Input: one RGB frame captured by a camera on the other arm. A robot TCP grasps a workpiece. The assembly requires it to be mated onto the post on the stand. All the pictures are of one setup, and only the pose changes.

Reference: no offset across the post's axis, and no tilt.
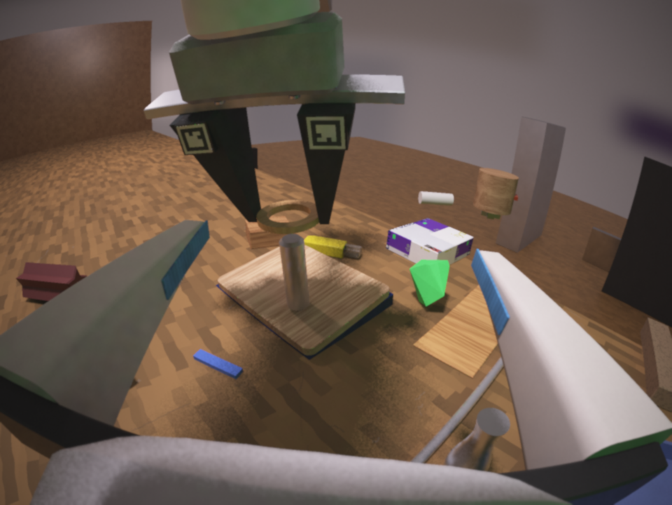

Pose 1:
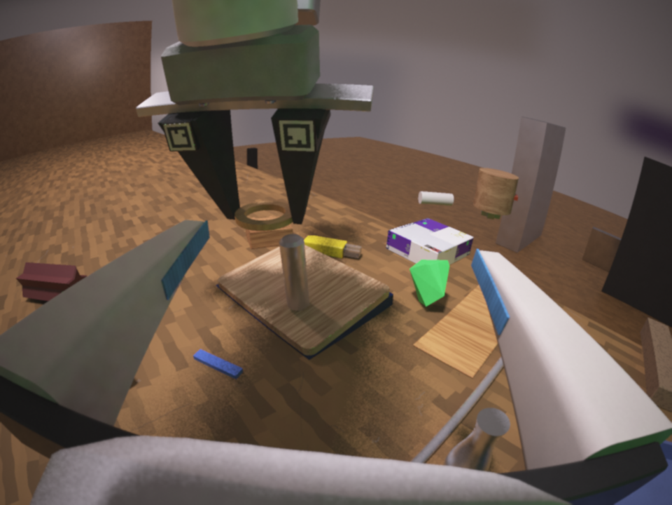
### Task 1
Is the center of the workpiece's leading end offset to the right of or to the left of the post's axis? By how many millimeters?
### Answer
left, 14 mm
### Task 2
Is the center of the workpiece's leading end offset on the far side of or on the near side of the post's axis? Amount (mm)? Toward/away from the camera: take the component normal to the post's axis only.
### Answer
far side, 13 mm
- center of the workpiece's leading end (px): (265, 218)
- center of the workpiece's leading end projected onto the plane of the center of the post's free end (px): (267, 231)

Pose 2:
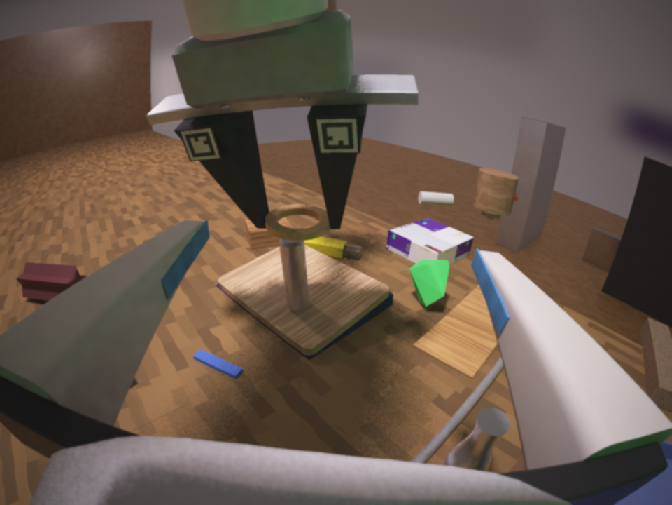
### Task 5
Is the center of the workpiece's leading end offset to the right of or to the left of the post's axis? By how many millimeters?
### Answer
right, 5 mm
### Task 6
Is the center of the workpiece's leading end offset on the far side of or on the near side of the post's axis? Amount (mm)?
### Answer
near side, 7 mm
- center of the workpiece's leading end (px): (298, 224)
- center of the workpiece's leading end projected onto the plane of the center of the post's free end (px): (300, 242)

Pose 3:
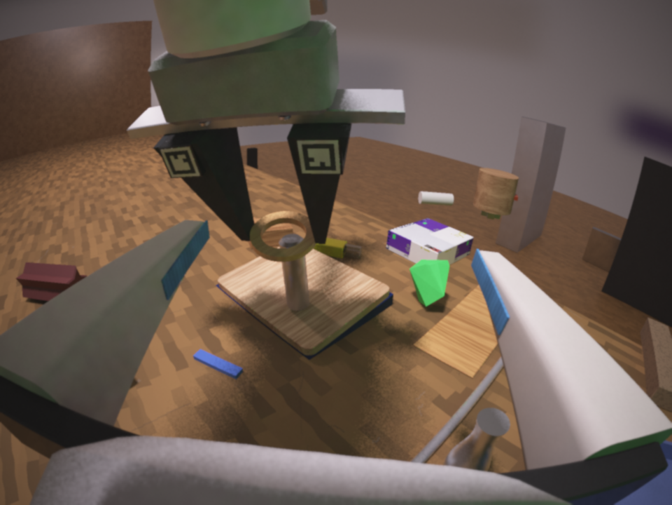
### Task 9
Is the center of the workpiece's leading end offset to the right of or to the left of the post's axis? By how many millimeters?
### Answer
left, 4 mm
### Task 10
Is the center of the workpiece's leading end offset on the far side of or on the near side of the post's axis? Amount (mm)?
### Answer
near side, 12 mm
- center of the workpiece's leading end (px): (283, 237)
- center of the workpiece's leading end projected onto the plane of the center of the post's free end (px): (285, 249)

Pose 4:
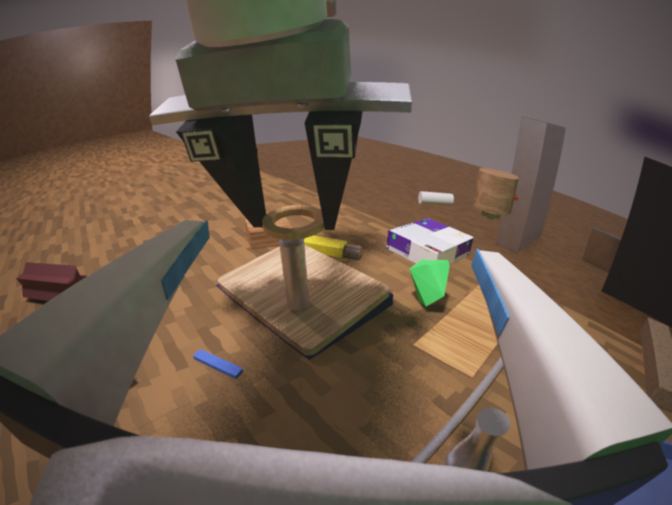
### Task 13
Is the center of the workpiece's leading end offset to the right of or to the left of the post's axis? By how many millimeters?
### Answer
right, 3 mm
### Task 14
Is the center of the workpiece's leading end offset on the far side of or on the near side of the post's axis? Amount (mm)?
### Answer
near side, 1 mm
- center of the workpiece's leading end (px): (294, 224)
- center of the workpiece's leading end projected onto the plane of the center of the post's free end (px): (295, 238)

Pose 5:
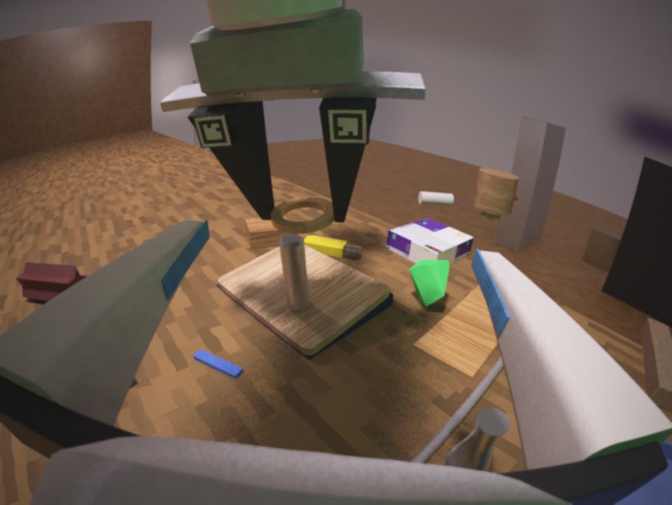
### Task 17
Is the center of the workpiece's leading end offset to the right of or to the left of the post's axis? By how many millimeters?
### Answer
right, 9 mm
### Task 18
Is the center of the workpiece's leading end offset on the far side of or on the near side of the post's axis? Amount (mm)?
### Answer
near side, 2 mm
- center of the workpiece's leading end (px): (303, 217)
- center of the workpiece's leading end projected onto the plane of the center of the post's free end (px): (305, 238)

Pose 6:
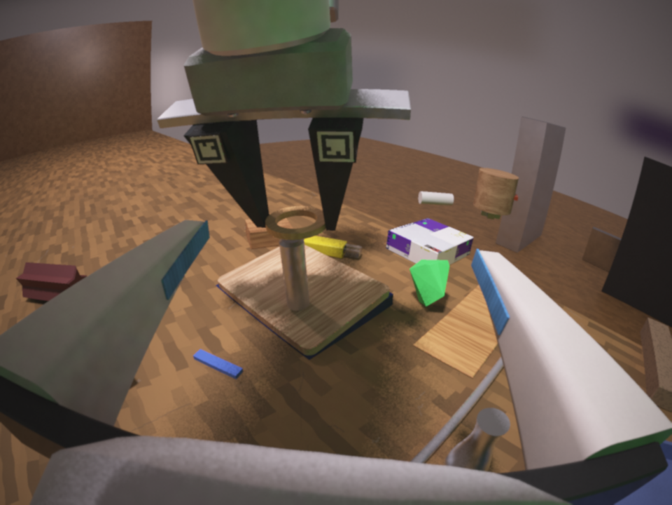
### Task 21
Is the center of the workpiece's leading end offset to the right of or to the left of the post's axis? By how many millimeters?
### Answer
right, 4 mm
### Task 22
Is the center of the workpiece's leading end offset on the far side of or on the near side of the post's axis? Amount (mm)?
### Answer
far side, 5 mm
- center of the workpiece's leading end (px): (296, 224)
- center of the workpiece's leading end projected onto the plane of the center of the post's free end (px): (297, 233)

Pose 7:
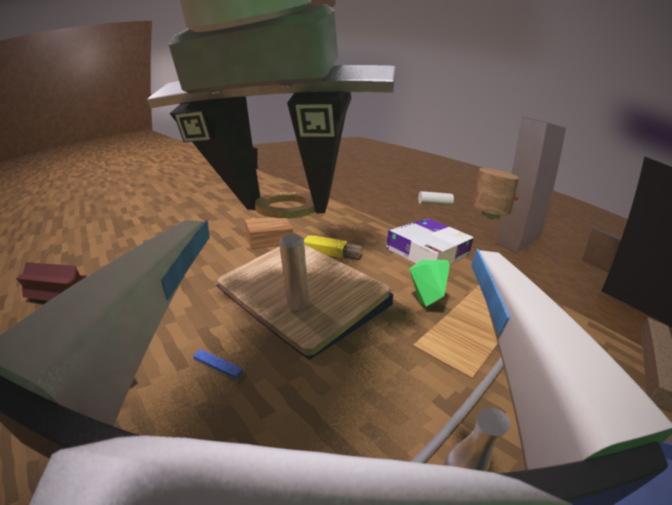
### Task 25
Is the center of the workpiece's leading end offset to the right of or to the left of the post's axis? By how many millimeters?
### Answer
left, 1 mm
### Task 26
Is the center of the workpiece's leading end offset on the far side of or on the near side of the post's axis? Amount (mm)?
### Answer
far side, 7 mm
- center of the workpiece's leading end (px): (286, 207)
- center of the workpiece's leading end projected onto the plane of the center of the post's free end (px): (289, 233)
